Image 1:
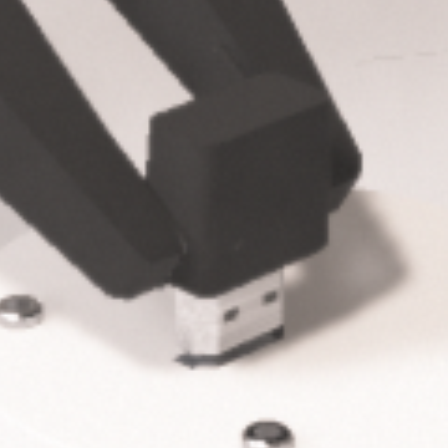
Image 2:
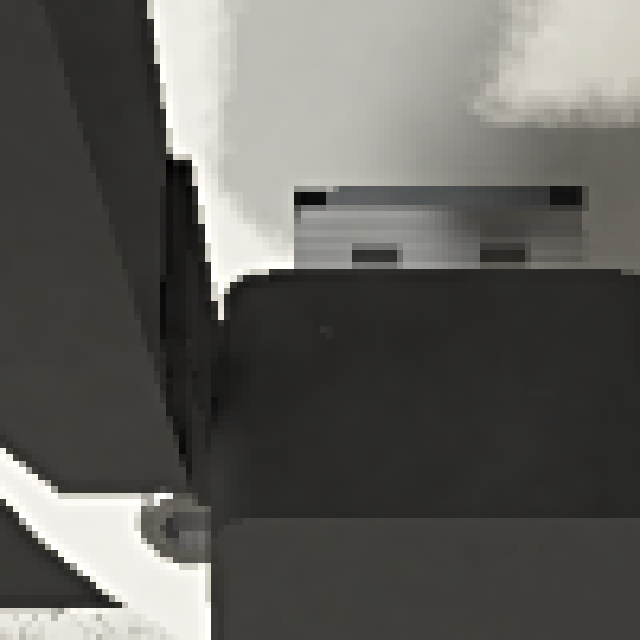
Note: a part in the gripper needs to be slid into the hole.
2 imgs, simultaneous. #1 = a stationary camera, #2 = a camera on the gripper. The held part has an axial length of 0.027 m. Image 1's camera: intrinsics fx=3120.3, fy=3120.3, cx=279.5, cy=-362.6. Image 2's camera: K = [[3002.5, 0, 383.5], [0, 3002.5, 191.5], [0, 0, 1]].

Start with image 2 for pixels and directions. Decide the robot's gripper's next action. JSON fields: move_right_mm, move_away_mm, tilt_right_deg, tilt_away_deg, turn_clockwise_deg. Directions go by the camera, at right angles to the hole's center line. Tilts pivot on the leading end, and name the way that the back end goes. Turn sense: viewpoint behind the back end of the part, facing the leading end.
{"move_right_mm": 0.0, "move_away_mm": 0.0, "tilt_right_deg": 0, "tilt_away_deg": -1, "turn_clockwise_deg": 0}
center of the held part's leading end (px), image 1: (235, 334)
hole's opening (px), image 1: (235, 345)
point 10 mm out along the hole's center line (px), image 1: (236, 262)
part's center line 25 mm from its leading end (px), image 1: (240, 124)
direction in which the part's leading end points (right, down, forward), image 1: [-0.02, 0.96, 0.26]
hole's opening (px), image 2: (438, 228)
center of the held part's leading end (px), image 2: (439, 243)
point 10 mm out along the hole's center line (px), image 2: (440, 346)
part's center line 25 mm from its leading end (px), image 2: (444, 578)
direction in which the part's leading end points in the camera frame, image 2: [0.01, -0.56, 0.83]
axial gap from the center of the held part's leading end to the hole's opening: 1.3 mm
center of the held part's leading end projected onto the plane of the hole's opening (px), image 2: (438, 228)
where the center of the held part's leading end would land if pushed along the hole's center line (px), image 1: (235, 345)
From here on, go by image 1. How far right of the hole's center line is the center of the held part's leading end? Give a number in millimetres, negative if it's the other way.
0.0
